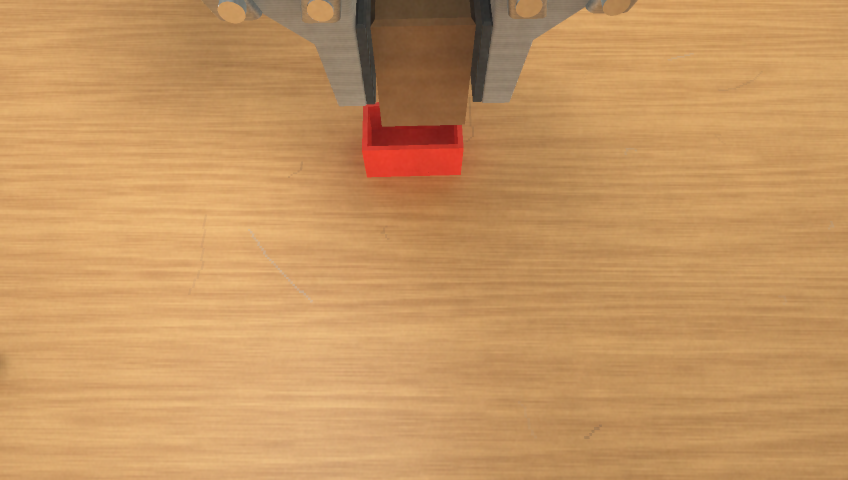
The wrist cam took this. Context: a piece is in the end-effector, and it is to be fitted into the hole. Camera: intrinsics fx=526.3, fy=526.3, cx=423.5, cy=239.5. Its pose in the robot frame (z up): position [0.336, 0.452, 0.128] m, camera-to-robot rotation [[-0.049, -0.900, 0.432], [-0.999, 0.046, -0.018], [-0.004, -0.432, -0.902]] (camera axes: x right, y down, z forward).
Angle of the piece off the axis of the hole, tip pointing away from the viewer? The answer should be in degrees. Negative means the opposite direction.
0
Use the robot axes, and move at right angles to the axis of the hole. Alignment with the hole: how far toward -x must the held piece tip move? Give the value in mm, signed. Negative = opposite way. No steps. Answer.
+1
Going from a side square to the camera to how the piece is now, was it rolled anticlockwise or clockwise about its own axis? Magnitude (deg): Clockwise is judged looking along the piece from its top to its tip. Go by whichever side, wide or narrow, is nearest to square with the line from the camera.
Anticlockwise, 1°
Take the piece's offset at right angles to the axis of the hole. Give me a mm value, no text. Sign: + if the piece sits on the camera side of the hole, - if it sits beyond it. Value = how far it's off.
-1
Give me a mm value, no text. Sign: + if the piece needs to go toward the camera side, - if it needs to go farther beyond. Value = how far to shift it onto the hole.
1
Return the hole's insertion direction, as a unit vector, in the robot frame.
[0.00, 0.00, -1.00]
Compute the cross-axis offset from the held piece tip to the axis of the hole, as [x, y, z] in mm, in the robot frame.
[-1.3, 3.0, 0.0]
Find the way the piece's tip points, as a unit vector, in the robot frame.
[0.00, 0.00, -1.00]
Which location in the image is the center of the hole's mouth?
(412,124)
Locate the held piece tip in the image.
(422,111)
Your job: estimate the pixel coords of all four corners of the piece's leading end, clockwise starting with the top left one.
(386,99), (458,97), (460,124), (386,125)
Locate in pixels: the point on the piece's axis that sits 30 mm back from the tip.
(422,20)
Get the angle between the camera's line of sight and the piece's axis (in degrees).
39°
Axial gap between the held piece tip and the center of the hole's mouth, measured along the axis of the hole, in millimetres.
4 mm
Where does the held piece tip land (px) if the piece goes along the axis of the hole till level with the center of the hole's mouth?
(422,120)
